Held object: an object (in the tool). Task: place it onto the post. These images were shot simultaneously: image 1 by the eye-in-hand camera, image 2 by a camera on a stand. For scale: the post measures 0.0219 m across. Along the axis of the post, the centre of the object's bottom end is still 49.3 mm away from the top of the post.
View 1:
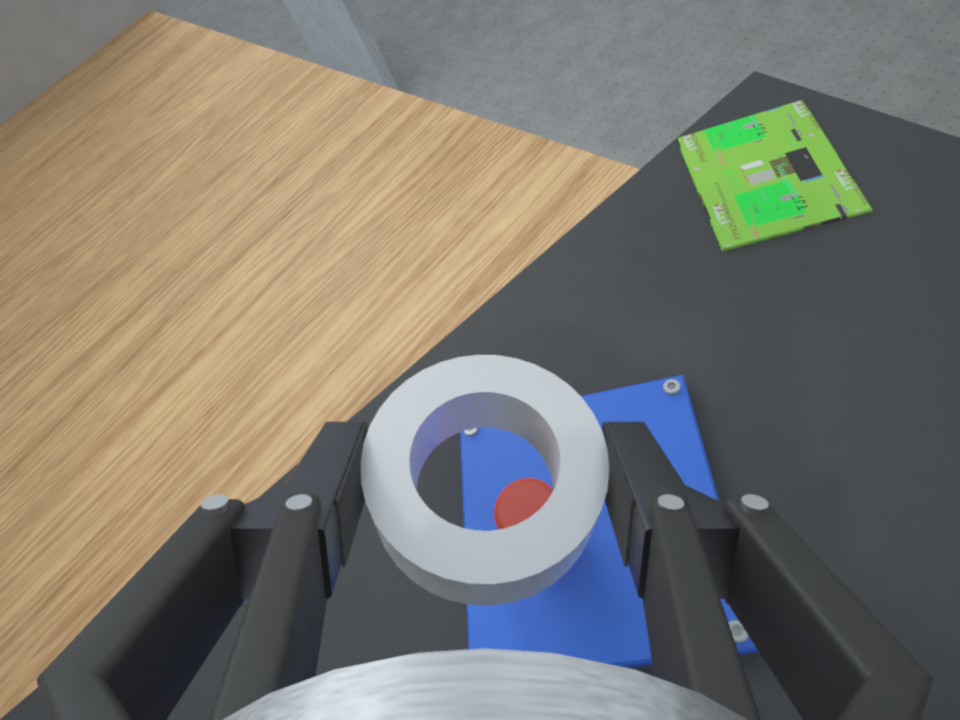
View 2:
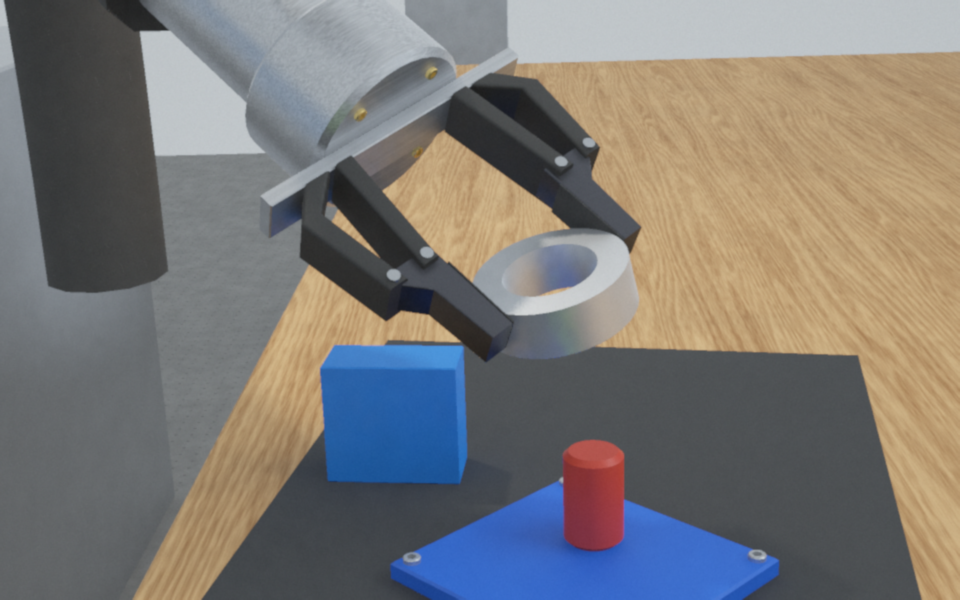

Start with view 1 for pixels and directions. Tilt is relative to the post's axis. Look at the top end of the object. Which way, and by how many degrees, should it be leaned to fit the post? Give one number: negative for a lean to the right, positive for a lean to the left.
+18°
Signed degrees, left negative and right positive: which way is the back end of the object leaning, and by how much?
+18°
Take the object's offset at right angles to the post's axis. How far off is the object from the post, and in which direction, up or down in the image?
12.7 mm down
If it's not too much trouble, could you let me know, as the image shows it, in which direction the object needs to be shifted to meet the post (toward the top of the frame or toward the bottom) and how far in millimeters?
Toward the top of the frame, 12.7 mm
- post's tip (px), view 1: (524, 507)
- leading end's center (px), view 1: (484, 488)
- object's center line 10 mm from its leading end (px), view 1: (484, 471)
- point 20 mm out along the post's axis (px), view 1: (506, 484)
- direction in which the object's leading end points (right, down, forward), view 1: [0.00, 0.57, 0.82]
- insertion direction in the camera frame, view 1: [0.31, 0.54, 0.79]
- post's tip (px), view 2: (593, 450)
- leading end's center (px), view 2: (561, 313)
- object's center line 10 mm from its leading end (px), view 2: (554, 289)
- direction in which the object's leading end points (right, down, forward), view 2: [0.25, 0.83, 0.49]
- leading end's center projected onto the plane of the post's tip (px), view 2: (562, 442)
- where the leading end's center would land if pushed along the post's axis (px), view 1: (534, 546)
